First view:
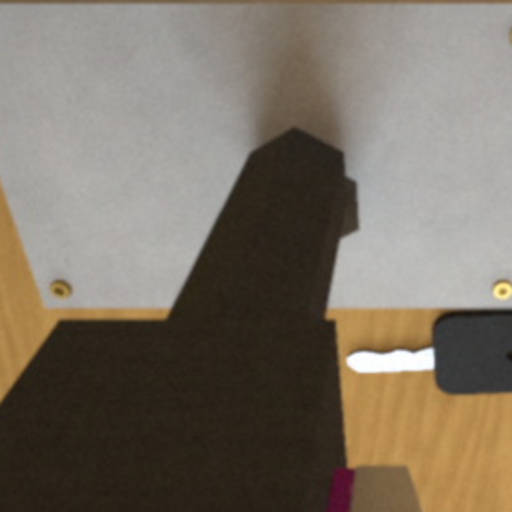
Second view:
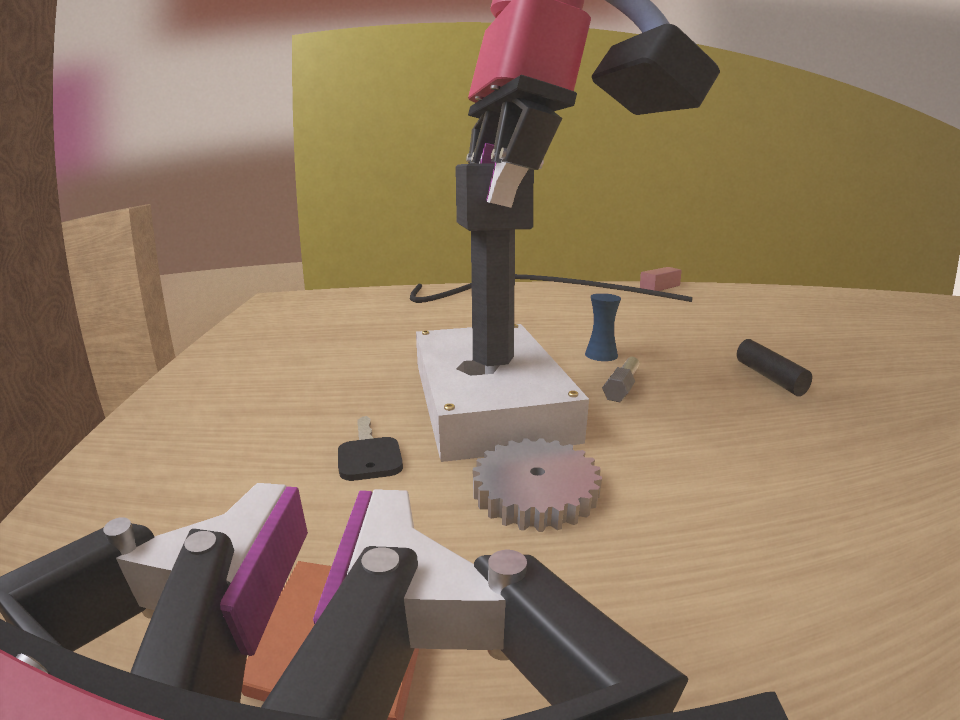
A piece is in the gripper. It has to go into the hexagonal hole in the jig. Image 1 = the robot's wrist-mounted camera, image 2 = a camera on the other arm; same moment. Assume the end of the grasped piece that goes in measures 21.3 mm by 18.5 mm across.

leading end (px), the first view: [299, 177]
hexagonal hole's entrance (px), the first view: [311, 206]
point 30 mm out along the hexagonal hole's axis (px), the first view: [289, 285]
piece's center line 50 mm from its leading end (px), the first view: [248, 330]
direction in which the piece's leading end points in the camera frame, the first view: [0.00, -0.54, 0.84]
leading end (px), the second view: [493, 358]
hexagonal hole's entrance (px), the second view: [478, 367]
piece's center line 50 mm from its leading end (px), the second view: [493, 260]
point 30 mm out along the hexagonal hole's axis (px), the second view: [477, 309]
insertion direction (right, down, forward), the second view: [0.01, 0.93, 0.37]
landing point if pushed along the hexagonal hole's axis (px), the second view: [493, 364]
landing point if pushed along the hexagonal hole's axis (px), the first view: [302, 170]
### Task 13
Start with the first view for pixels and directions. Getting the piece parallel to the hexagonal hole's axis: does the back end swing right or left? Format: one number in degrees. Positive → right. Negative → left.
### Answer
0
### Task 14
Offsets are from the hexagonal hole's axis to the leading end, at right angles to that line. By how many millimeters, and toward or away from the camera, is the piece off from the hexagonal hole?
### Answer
7.3 mm toward the camera.
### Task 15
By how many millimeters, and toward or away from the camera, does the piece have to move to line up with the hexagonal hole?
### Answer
7.3 mm away from the camera.
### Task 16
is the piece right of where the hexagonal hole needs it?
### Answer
no
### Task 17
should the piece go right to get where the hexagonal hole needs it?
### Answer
yes
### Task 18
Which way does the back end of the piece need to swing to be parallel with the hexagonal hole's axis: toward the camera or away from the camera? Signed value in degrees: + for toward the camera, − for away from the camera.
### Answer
0
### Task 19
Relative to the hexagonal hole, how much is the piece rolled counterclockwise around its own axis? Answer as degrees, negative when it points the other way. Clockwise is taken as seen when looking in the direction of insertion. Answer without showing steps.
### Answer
0
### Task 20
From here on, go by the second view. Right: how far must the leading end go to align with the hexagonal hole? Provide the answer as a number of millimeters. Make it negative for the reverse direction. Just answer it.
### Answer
-7.8
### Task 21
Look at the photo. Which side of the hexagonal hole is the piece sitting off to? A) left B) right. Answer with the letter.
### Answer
B
